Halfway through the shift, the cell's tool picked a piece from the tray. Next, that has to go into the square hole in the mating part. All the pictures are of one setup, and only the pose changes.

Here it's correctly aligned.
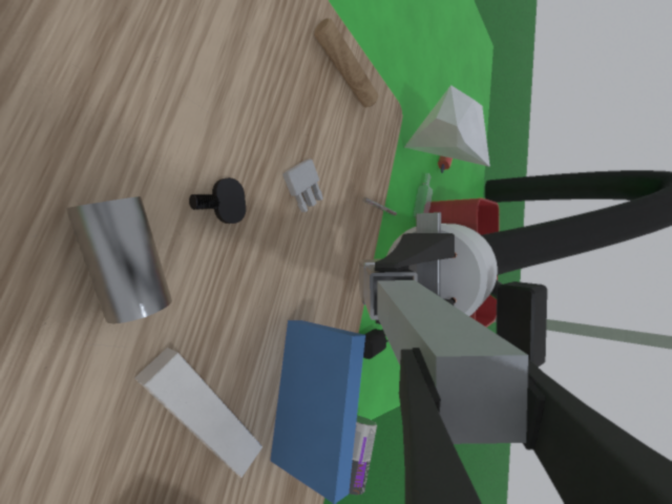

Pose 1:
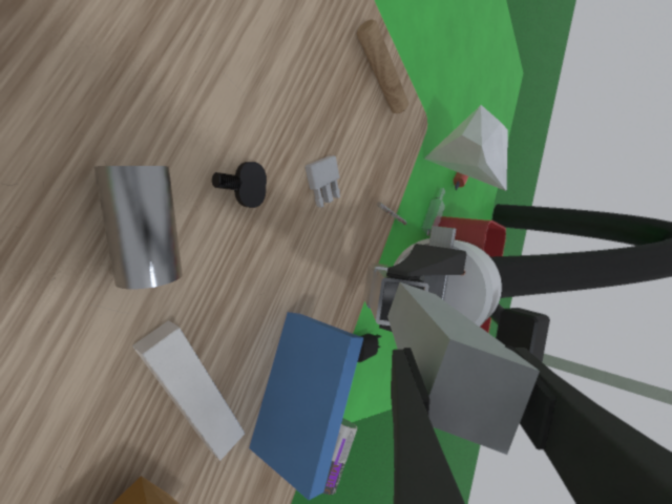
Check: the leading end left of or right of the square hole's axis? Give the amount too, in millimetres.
3.3 mm right

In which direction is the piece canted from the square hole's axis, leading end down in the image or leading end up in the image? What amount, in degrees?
2 degrees down

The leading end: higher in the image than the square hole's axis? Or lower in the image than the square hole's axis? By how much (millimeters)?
0.8 mm higher

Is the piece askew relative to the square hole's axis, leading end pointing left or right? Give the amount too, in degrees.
5 degrees right

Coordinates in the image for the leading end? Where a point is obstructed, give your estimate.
[411, 305]

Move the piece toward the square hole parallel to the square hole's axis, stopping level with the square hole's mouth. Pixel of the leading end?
[408, 302]

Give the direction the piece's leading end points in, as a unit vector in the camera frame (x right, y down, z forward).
[0.09, -0.03, 1.00]

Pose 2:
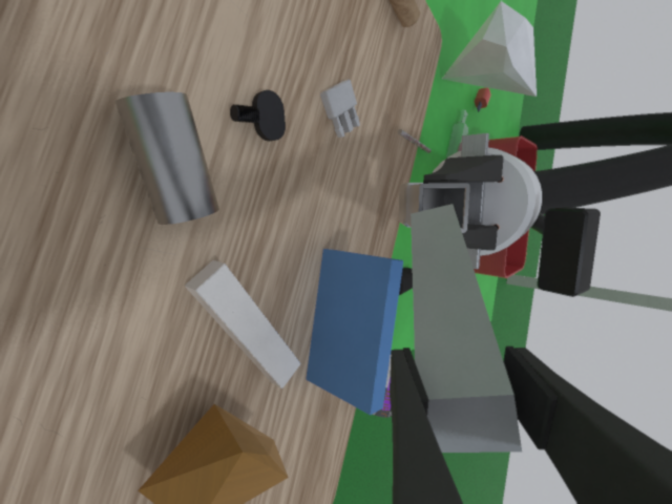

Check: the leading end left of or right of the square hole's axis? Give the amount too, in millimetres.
8.0 mm left

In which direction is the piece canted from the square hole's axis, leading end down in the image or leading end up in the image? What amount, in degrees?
19 degrees up

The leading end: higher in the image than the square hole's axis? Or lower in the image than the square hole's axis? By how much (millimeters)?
8.2 mm lower

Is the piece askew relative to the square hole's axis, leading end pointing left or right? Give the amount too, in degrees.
8 degrees right

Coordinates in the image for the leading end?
[435, 227]

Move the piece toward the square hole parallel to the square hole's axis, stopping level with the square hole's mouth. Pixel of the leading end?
[427, 223]

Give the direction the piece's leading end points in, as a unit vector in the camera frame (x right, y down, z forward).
[0.18, -0.50, 0.85]

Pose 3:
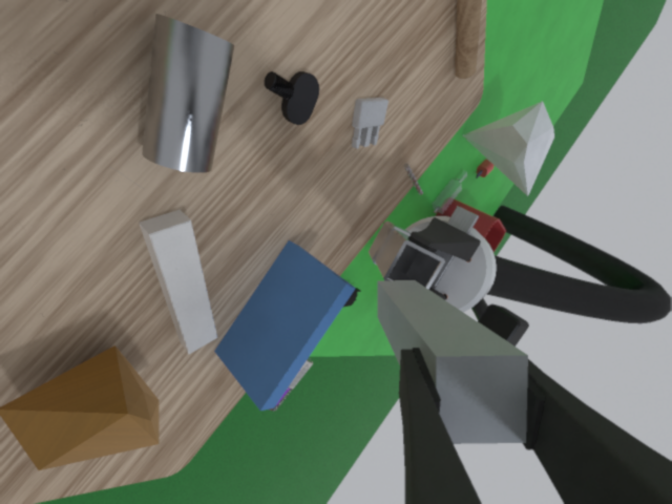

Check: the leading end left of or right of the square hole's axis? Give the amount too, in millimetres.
12.3 mm left

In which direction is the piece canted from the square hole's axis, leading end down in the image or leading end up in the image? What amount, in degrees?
9 degrees down

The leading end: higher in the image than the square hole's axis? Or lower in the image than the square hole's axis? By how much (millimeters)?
11.9 mm lower

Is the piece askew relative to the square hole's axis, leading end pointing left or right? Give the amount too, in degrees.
1 degree right

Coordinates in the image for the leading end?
[396, 298]

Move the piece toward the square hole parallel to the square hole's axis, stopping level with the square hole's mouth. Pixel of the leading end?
[391, 290]

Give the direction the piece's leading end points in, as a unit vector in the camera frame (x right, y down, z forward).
[0.00, -0.07, 1.00]

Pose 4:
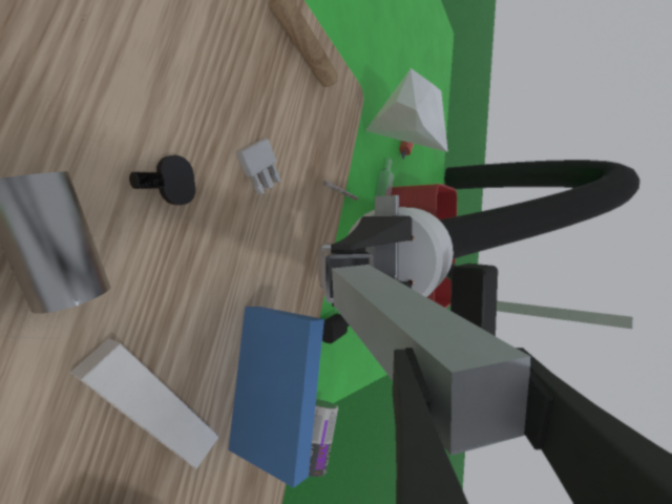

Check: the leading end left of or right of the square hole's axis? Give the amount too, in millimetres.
0.4 mm left

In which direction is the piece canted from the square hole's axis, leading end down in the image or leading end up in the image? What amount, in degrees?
3 degrees up

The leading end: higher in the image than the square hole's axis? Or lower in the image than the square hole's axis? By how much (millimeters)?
1.8 mm lower

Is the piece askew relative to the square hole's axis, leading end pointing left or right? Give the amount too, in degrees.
9 degrees left

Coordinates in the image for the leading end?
[351, 284]

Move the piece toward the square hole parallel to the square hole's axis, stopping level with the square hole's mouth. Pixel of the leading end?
[348, 281]

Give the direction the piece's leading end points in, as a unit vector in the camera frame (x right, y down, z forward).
[-0.25, -0.16, 0.95]

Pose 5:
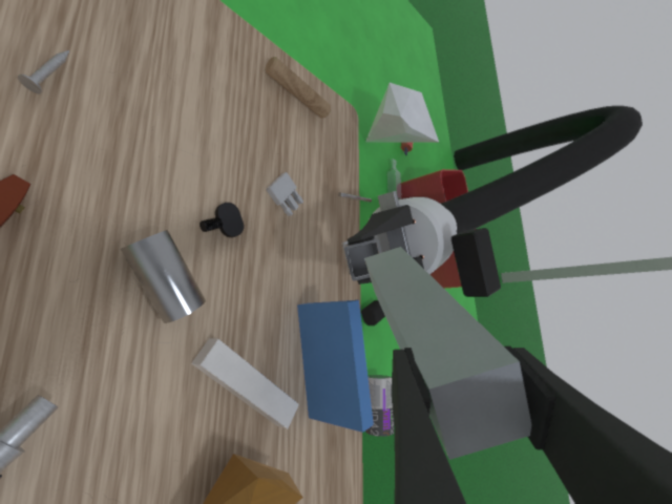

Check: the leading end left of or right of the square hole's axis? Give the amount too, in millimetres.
5.5 mm right

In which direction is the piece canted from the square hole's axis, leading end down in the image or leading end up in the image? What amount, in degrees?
10 degrees up

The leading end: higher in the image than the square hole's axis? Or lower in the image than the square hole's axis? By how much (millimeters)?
1.7 mm higher

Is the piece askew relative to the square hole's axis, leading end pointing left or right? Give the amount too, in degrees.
3 degrees left

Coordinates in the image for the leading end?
[387, 269]

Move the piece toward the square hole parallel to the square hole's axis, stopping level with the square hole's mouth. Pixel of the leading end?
[372, 257]

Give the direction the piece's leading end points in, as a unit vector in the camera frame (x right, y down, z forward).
[-0.05, -0.25, 0.97]

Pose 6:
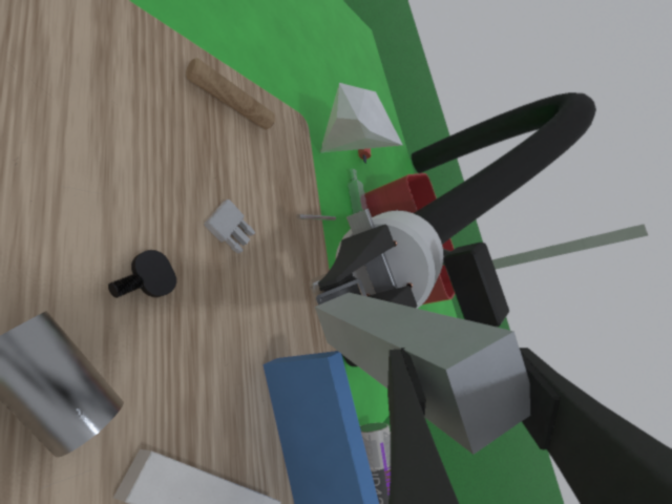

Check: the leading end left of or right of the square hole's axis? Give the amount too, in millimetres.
5.5 mm left

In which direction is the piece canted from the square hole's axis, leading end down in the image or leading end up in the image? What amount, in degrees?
3 degrees down

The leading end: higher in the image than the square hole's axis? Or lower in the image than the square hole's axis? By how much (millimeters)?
2.1 mm lower

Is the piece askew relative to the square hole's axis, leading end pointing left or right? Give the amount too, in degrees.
12 degrees left

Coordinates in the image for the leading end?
[338, 317]

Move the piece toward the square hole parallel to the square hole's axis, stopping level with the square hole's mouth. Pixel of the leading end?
[336, 313]

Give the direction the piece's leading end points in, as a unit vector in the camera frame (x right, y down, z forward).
[-0.32, 0.03, 0.95]

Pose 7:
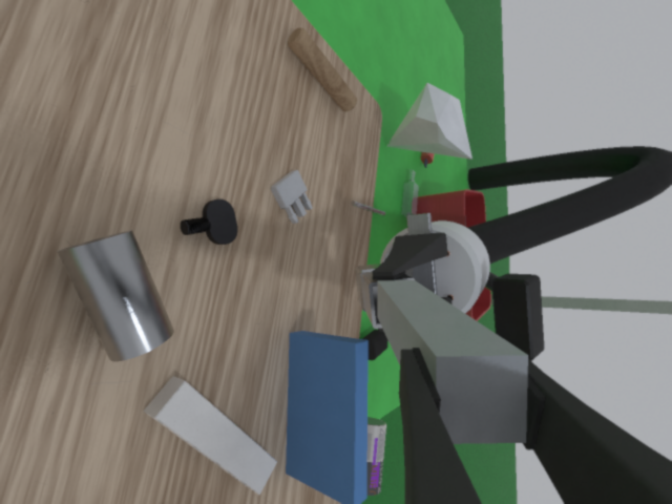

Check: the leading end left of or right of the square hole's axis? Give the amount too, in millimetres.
0.9 mm left

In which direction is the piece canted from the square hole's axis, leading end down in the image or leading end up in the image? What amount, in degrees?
0 degrees

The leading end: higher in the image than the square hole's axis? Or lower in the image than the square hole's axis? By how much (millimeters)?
4.7 mm higher

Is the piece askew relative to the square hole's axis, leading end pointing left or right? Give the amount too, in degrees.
2 degrees right

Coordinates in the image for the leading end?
[396, 298]

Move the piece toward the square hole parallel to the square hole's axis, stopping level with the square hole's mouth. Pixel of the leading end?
[392, 295]

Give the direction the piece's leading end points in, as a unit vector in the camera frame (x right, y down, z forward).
[0.00, -0.07, 1.00]
